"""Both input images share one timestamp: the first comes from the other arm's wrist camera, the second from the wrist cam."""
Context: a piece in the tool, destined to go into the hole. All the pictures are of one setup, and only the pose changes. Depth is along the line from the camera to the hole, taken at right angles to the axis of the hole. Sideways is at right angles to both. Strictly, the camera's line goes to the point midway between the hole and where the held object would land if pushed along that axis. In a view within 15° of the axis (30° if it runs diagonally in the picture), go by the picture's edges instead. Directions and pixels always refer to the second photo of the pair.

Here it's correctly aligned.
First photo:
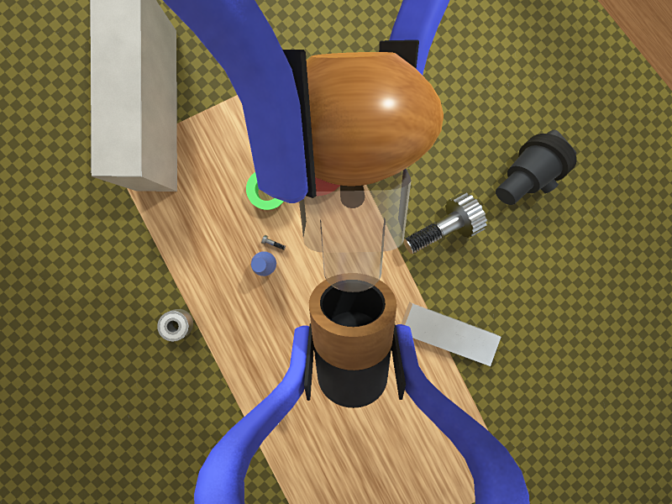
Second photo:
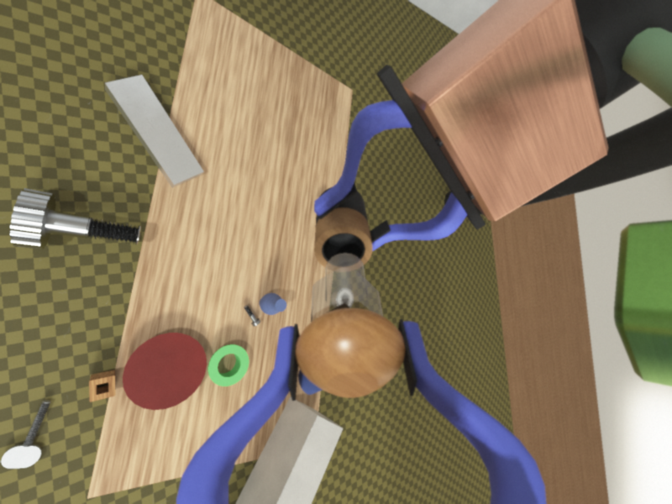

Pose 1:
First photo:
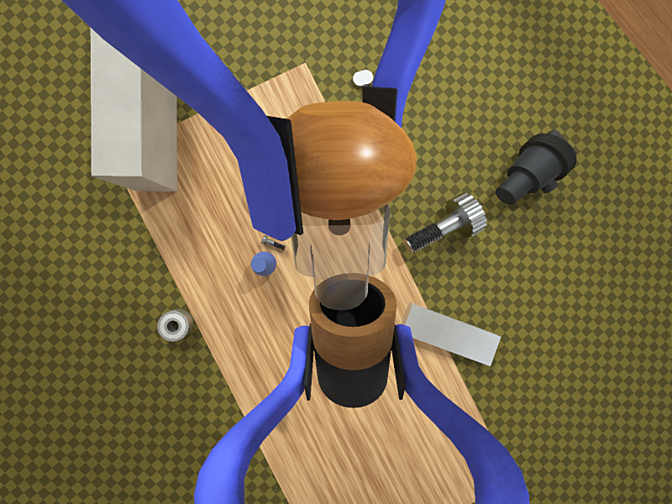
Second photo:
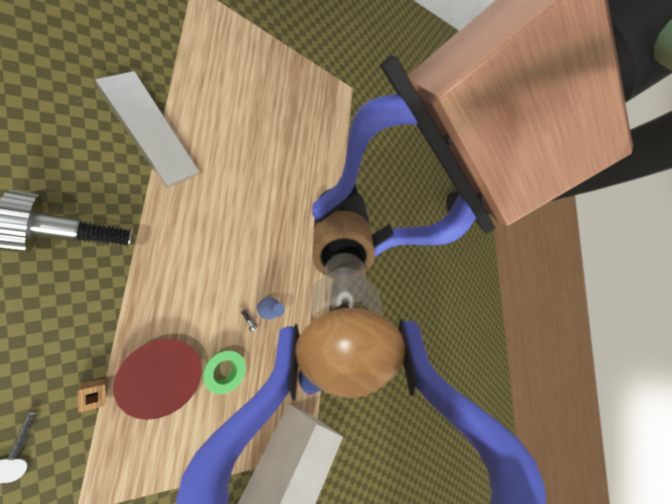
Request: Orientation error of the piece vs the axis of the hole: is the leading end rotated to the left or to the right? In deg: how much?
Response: 0°
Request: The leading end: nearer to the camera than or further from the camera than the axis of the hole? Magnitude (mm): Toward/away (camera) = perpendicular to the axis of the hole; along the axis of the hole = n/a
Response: 4.8 mm further
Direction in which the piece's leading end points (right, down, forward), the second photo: [-0.02, -0.63, 0.77]

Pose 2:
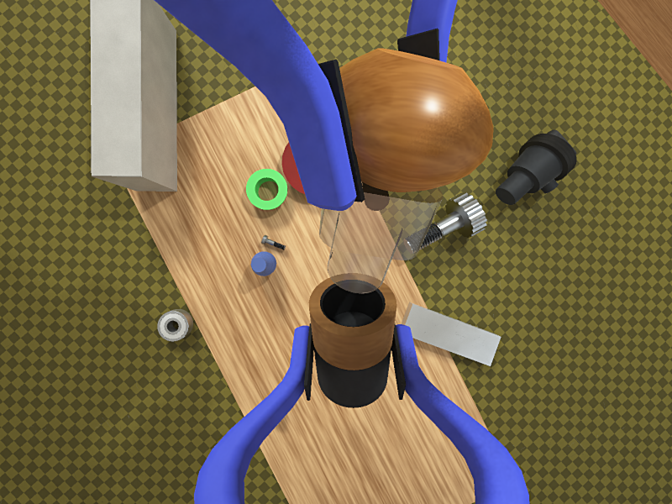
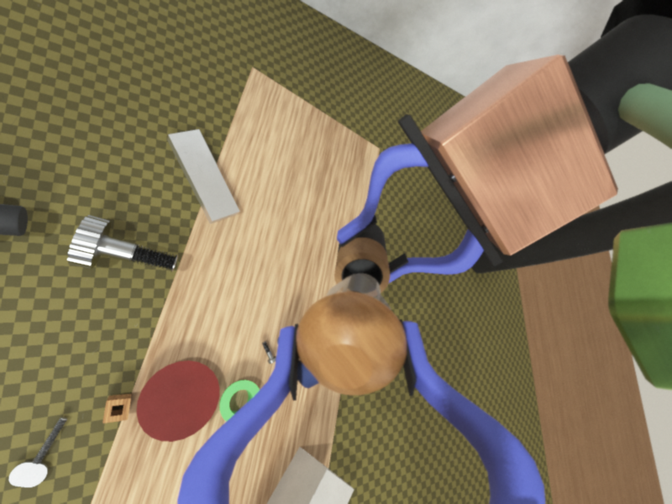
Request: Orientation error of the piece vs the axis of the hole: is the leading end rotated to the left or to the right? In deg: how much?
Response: 5° right
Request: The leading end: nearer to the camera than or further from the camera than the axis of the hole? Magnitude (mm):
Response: 1.0 mm nearer
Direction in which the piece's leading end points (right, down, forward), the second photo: [0.17, -0.31, 0.94]

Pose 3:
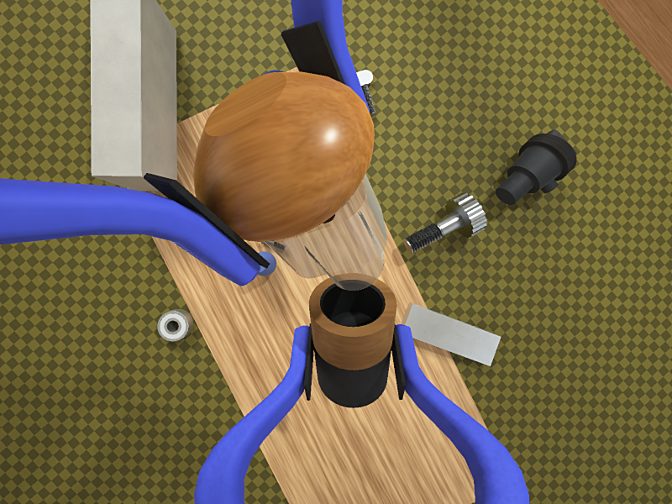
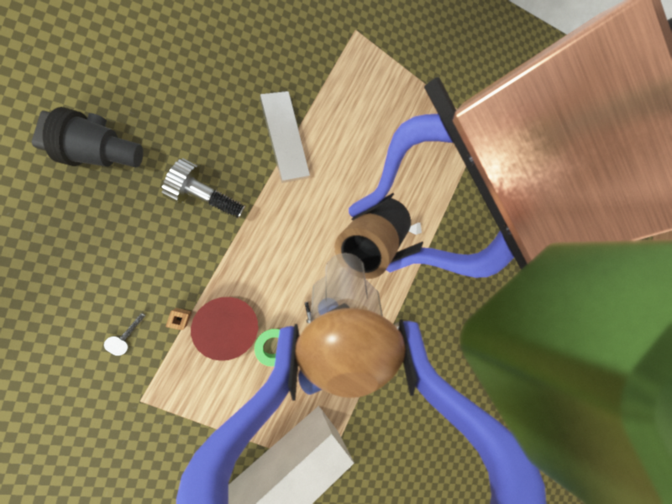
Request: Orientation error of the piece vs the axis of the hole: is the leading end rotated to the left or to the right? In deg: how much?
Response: 27° left
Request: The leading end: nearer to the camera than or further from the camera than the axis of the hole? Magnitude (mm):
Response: 1.4 mm further
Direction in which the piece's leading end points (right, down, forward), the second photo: [-0.02, -0.63, 0.77]

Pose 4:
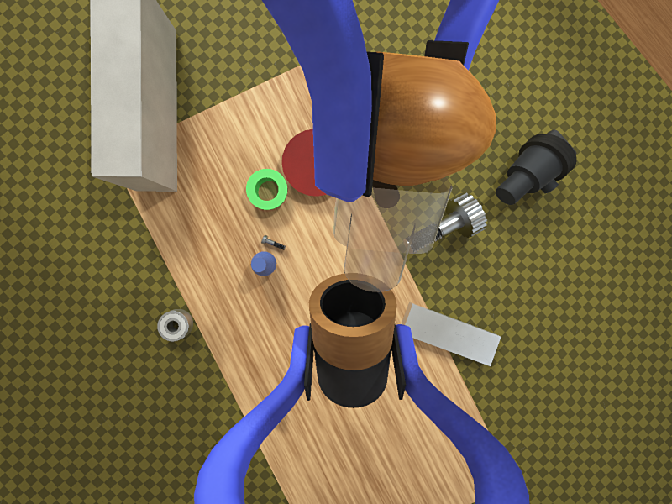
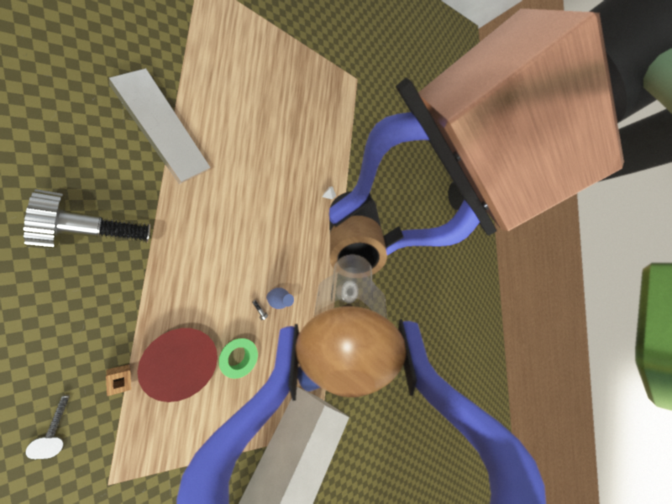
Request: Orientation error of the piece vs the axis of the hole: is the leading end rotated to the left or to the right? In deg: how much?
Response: 4° right
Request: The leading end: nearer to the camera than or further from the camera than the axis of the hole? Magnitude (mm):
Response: 5.5 mm nearer
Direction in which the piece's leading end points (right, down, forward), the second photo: [0.06, -0.61, 0.79]
